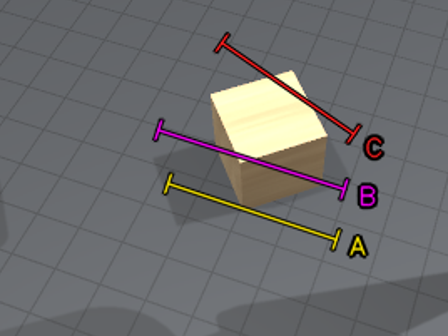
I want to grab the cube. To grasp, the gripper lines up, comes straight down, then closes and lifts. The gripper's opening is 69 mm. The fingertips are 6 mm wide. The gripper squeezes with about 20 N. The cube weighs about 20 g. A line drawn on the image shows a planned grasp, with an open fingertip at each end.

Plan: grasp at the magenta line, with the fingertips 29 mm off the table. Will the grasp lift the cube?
No
